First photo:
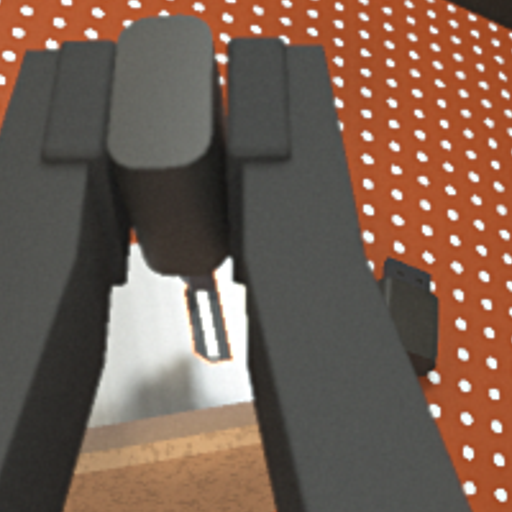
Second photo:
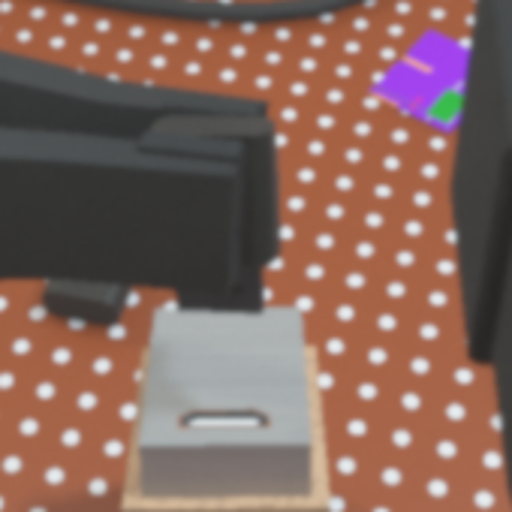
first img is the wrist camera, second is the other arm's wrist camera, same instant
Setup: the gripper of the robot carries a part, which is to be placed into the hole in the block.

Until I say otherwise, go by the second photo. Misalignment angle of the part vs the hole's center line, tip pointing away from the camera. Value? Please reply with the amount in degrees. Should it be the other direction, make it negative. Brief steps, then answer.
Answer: Tip at (221, 307)
30 mm back along its center line: (213, 129)
If it were straight, that would be at (217, 132)
The difference has a component of 3.3 px farther from the camera
At about 2.26 px/mm, that's 3.3 / 2.26 = 1.5 mm
Its tail end leans asin(1.5 / 30) = 3° that way, so its tip points closer to the camera
So: -3

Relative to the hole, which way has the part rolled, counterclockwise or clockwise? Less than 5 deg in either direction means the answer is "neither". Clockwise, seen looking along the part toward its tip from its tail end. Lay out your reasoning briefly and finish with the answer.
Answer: Across its tip, its midline runs from (179, 305) to (264, 309)
Matched to the hole, that would run from (178, 309) to (265, 306)
So it's rolled about 11° clockwise
So: Clockwise

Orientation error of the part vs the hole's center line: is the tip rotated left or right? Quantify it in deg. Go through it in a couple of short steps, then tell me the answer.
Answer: Tip at (221, 307)
30 mm back along its center line: (213, 129)
If it were straight, that would be at (217, 132)
The difference has a component of 4.4 px left
At about 6.51 px/mm, that's 4.4 / 6.51 = 0.7 mm
Its tail end leans asin(0.7 / 30) = 1° that way, so its tip points right
So: Right, 1 deg
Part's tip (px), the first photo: (197, 241)
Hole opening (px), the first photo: (206, 317)
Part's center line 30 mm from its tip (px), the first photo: (162, 90)
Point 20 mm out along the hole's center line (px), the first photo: (196, 246)
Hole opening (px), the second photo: (223, 418)
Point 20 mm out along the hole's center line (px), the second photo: (221, 311)
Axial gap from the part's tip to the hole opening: 20.8 mm
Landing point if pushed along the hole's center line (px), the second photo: (224, 419)
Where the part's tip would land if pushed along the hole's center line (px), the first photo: (208, 316)
